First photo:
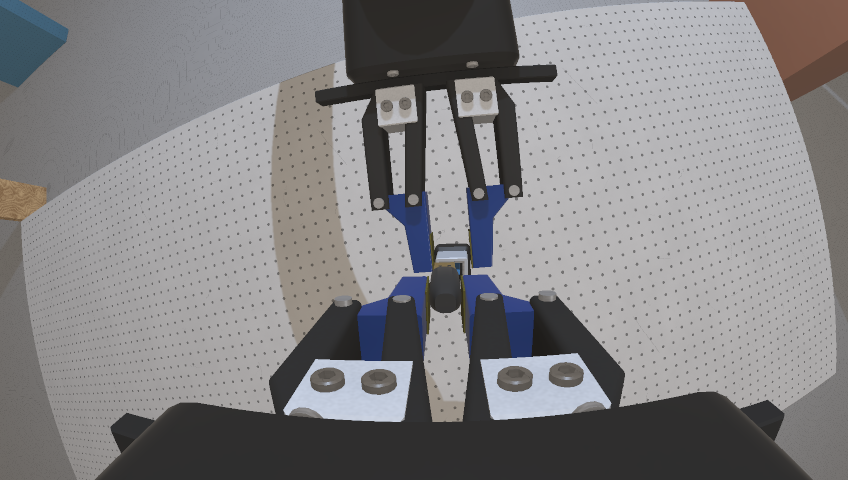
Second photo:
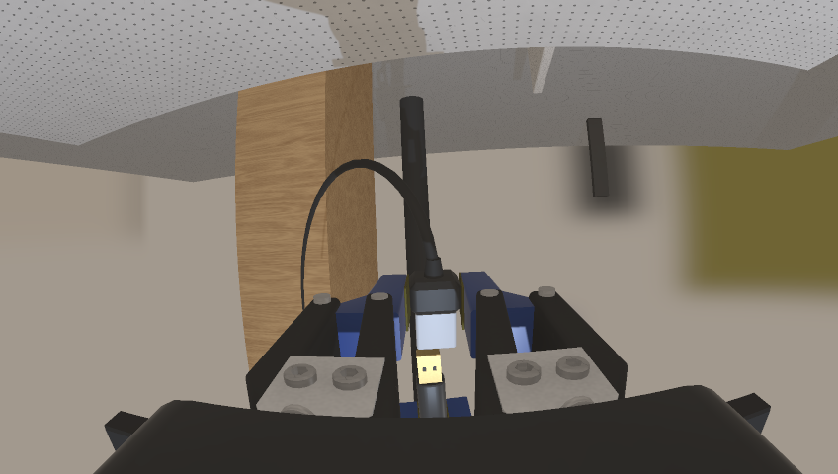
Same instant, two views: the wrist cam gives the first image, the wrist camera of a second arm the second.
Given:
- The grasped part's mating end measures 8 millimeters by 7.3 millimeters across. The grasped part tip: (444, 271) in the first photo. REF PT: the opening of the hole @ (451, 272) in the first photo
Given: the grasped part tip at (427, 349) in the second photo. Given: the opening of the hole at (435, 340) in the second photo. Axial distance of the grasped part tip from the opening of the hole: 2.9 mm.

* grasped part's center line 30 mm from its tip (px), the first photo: (445, 294)
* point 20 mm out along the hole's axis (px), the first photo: (450, 287)
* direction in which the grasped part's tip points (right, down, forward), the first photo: [0.05, -0.18, 0.98]
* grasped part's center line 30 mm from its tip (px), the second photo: (433, 414)
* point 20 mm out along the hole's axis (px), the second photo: (436, 385)
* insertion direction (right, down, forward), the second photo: [-0.04, -0.97, -0.25]
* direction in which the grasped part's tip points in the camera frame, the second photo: [-0.08, -0.97, -0.24]
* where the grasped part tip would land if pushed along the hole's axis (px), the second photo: (427, 342)
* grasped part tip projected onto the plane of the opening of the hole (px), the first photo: (445, 269)
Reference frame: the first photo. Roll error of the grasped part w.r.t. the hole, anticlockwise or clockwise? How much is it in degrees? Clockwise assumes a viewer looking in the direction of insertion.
0°
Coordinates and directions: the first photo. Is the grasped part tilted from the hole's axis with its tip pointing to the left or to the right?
left
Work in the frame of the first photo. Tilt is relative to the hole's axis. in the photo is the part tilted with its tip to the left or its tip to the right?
left
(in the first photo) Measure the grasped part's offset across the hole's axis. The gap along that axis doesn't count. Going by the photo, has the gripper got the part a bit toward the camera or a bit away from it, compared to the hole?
A bit toward the camera, 1.2 mm.
